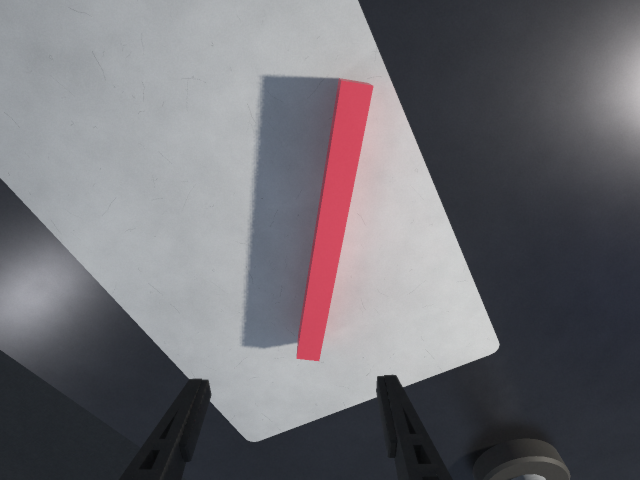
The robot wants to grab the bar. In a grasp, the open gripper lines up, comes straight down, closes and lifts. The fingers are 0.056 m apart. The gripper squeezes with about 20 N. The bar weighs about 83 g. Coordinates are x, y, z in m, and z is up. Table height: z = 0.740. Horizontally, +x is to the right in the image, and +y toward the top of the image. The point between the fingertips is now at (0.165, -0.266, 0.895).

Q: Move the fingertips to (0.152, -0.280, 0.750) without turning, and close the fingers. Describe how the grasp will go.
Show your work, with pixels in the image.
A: Open fingertips: (246, 237) and (326, 235)
Their height above the table: 0.010 m
Way in: a finger hits the bar at (329, 240).
Answer: A finger hits the bar on the way in.

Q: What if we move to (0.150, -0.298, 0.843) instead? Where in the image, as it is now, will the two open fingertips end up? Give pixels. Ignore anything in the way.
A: (214, 352) and (326, 349)

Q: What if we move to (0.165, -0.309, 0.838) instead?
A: (248, 360) and (355, 358)

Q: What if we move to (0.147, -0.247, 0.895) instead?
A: (144, 342) and (322, 339)
